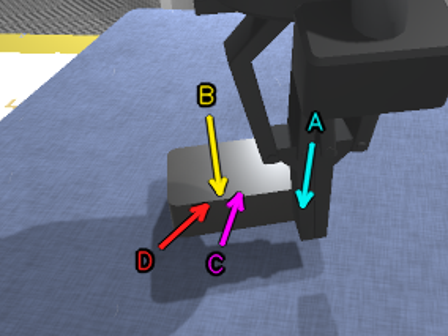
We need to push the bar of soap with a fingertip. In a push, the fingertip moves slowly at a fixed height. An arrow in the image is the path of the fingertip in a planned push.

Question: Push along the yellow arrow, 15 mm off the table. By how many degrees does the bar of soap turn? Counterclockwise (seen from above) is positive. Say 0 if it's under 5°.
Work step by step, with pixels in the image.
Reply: The push goes from [209, 117] to [219, 192].
In the image, it goes mostly down.
The center of mass is at [239, 182].
The push's line passes left of the center of mass.
Pushing down, left of the center of mass, turns it counterclockwise.
Answer: 28
